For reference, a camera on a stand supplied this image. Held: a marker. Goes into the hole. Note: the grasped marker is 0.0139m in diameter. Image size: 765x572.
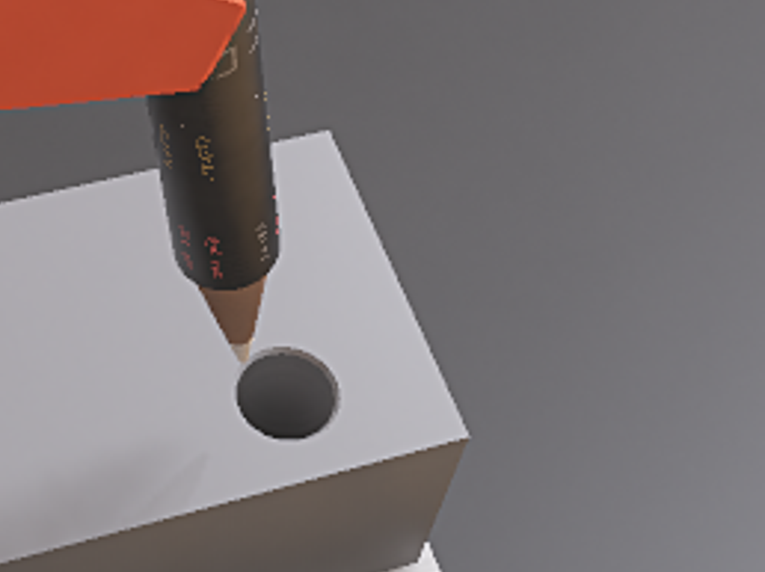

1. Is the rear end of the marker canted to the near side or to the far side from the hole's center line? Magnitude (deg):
Near side, 4°

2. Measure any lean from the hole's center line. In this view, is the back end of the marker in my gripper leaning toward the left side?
Yes

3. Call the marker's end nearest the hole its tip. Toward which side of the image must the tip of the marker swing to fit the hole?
Left

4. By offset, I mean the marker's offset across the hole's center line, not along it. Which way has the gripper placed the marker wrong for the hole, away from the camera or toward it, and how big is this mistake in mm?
Toward the camera, 2.7 mm.

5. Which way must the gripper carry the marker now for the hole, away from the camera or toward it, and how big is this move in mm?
Away from the camera, 2.7 mm.
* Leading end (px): (243,358)
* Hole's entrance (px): (285,394)
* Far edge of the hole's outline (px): (296,352)
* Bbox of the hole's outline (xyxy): [236, 351, 335, 438]
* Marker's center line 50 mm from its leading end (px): (214,153)
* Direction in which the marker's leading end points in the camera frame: [0.07, 0.59, 0.81]
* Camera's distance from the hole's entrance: 33.6 cm
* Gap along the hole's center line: 10.8 mm
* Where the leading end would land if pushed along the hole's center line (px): (233,397)
